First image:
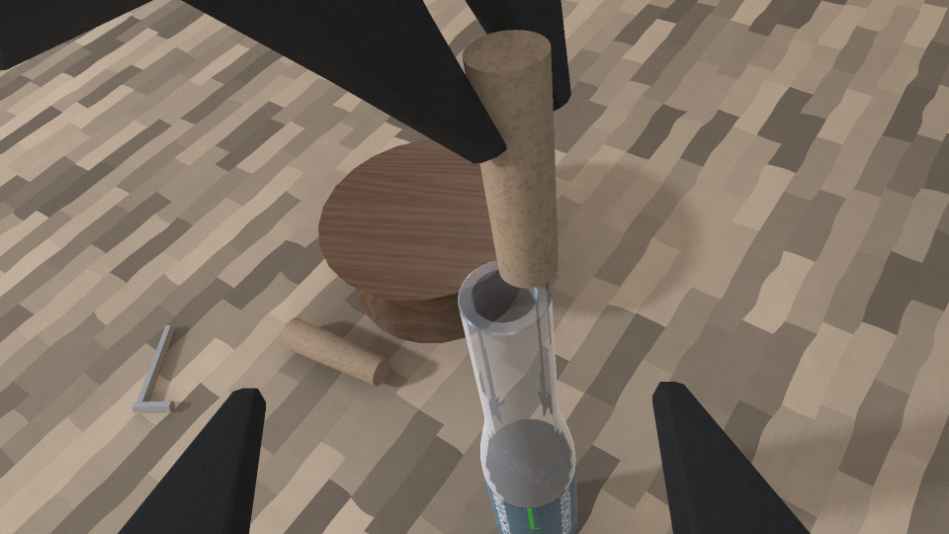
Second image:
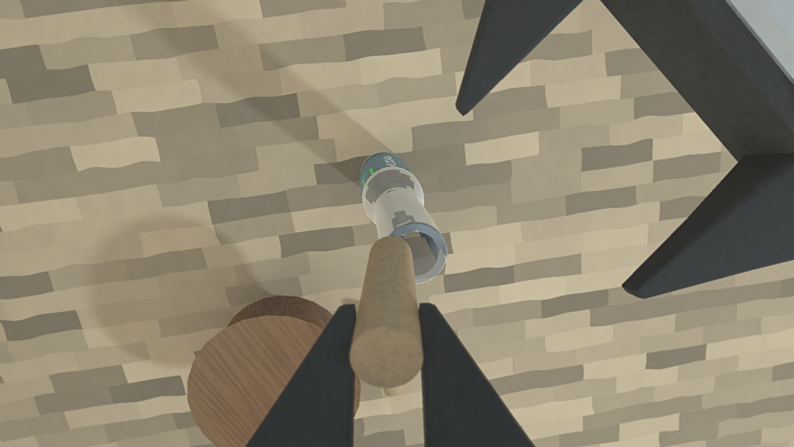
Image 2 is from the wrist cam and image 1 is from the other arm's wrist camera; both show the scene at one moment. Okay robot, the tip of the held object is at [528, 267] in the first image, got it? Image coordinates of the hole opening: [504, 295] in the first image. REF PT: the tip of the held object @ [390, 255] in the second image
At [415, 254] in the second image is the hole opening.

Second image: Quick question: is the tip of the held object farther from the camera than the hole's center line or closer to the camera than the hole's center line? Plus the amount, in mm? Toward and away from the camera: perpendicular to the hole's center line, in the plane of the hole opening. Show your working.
The second image: leading end at [390, 255], hole at [415, 254]
The first image: leading end at [528, 267], hole at [504, 295]
Let g be the gap along the axis, d the offset away from the second image's camera, and s the offset to the right in the second image
s ≈ -6.2 mm
In the second image it looks -1.9 mm out along the axis: 0.34 g + 0.94 d + 0.07 s = -1.9
In the first image it looks 4.5 mm out along the axis: 0.6 g + 0.41 d - 0.69 s = 4.5
Solving: g = 1.9 mm, d = -2.2 mm
Answer: 2.2 mm closer
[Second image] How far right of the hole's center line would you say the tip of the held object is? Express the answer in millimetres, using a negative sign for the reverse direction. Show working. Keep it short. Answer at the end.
Leading end at [390, 255], hole at [415, 254]
Gap along the axis ≈ 2.0 mm
Pushed straight in, it lands at [390, 253]
Its miss has a component of 23.6 px left
Scale that way ≈ 3.81 px/mm
Offset = 23.6 / 3.81 = 6.2 mm
Answer: -6.2
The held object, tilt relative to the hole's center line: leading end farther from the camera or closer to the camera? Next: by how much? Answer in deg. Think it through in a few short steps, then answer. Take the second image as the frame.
Leading end at [390, 255]
30 mm back along its center line: [388, 317]
If it were straight, that would be at [402, 304]
The difference has a component of 8.9 px farther from the camera
At about 4.6 px/mm, that's 8.9 / 4.6 = 1.9 mm
Its tail end leans asin(1.9 / 30) = 4° that way, so its leading end points closer to the camera
Answer: 4° closer
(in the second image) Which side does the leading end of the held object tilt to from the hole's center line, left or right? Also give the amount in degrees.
7° right
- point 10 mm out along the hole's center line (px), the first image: [499, 260]
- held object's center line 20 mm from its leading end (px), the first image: [519, 180]
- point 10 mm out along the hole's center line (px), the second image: [420, 267]
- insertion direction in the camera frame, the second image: [-0.09, -0.26, 0.96]
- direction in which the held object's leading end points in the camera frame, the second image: [0.01, -0.35, 0.94]
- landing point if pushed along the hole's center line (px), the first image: [528, 273]
